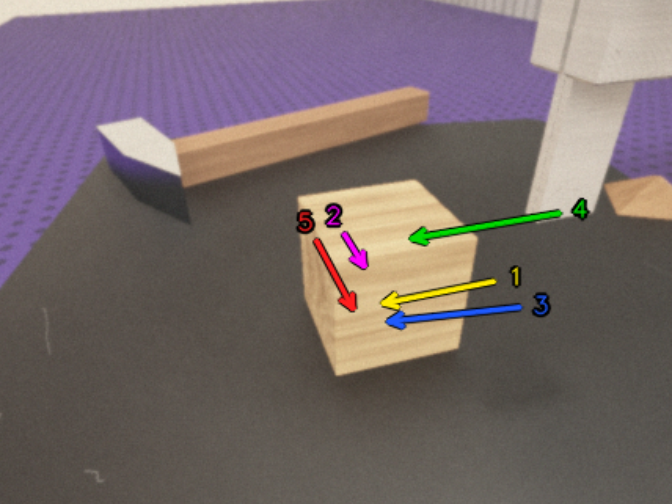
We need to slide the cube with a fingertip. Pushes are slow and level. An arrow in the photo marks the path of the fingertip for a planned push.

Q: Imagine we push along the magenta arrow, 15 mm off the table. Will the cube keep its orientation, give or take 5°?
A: Yes
